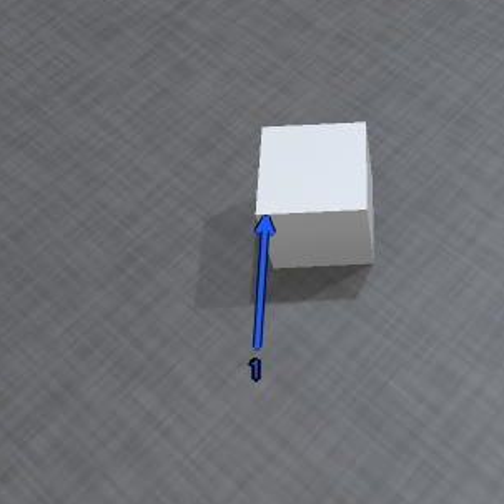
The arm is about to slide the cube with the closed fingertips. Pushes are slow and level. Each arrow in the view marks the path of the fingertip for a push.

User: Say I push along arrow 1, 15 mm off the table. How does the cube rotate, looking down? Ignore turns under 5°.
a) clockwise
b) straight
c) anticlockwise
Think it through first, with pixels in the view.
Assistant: The push goes from (257, 346) to (265, 218).
In the view, it goes mostly up.
The center of mass is at (318, 196). Projected to the push's height, it's at (316, 184).
The push's line passes left of the center of mass.
Pushing up, left of the center of mass, turns it clockwise.
Answer: a
